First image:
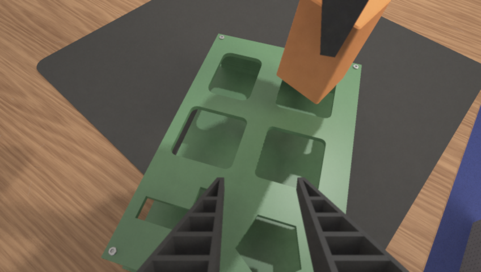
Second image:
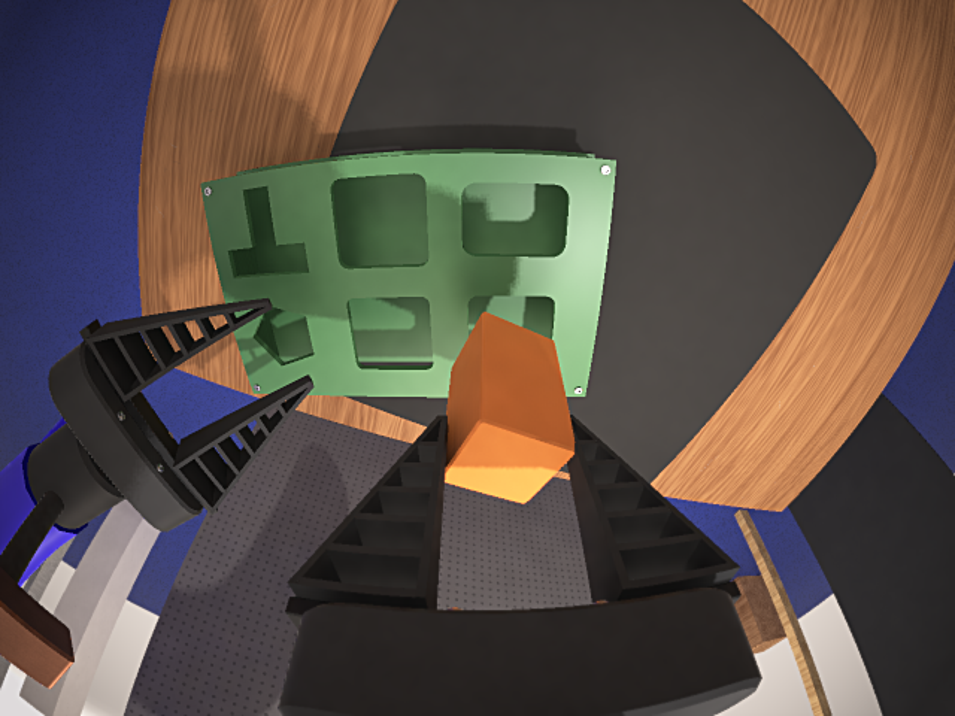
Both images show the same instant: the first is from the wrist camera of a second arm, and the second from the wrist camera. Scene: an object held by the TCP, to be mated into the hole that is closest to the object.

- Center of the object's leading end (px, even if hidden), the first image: x=309, y=76
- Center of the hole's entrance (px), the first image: x=306, y=91
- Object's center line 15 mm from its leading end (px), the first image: x=316, y=63
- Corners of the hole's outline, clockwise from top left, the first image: x=285, y=67, x=337, y=79, x=330, y=119, x=274, y=105
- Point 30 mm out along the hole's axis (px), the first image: x=314, y=67
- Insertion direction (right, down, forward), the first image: [-0.02, 0.54, 0.84]
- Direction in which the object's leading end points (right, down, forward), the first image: [-0.11, 0.49, 0.86]
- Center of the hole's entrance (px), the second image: x=510, y=334
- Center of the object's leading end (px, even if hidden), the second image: x=501, y=355
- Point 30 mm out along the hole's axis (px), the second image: x=514, y=363
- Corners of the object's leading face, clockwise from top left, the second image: x=484, y=312, x=553, y=341, x=517, y=392, x=452, y=368
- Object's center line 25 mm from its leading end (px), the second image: x=503, y=387
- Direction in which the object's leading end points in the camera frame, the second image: [0.02, -0.61, 0.80]
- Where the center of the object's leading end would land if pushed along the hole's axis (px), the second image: x=499, y=332
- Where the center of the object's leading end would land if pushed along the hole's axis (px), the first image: x=303, y=96
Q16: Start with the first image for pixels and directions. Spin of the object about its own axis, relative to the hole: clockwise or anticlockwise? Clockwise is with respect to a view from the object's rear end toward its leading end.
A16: Clockwise
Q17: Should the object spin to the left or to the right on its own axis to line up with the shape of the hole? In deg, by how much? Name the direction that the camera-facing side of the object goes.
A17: 25 degrees right
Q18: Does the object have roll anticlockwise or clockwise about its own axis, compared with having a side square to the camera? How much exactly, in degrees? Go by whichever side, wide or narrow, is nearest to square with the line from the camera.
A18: 17 degrees clockwise
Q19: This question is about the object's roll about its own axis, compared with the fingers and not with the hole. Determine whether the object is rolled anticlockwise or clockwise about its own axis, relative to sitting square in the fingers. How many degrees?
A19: 25 degrees clockwise
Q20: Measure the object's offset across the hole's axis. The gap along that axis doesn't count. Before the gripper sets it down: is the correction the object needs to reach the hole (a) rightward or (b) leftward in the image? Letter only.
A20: a
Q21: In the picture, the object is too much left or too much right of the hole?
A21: Too much left
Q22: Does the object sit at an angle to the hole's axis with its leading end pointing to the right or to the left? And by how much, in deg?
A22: 5 degrees left
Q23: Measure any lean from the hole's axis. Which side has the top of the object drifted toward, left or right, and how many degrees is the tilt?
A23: Right, 5°
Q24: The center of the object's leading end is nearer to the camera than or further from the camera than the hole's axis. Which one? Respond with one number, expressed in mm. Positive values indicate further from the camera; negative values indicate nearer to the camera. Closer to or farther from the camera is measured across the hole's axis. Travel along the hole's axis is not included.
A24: -7
